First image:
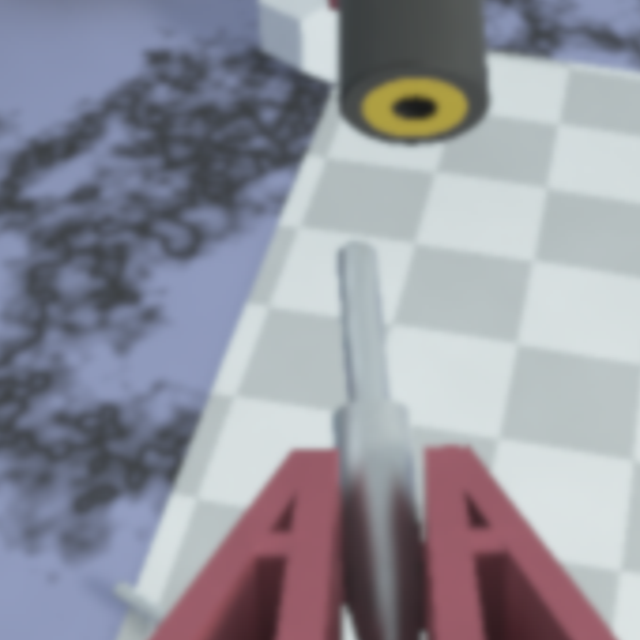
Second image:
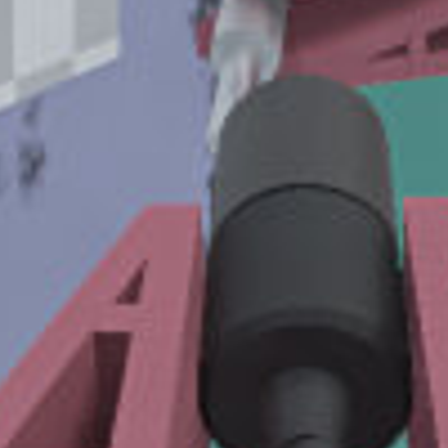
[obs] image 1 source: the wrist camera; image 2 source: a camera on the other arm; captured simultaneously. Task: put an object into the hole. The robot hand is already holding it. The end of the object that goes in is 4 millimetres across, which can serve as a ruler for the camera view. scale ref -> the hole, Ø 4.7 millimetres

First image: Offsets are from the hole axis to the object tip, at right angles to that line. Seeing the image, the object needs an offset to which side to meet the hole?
The right

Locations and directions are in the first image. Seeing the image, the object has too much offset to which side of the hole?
The left

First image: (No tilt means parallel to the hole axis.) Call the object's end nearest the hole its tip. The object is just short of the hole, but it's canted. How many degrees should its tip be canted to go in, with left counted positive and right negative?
-4°

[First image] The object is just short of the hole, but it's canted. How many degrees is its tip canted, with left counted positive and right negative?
+4°

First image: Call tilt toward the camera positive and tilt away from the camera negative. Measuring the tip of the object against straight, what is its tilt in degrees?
-4°

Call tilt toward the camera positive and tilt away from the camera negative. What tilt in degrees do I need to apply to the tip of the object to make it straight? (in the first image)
+4°

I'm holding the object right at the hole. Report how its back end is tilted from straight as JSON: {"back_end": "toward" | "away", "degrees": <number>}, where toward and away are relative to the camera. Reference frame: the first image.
{"back_end": "toward", "degrees": 4}

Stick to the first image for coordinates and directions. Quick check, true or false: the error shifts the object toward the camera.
False
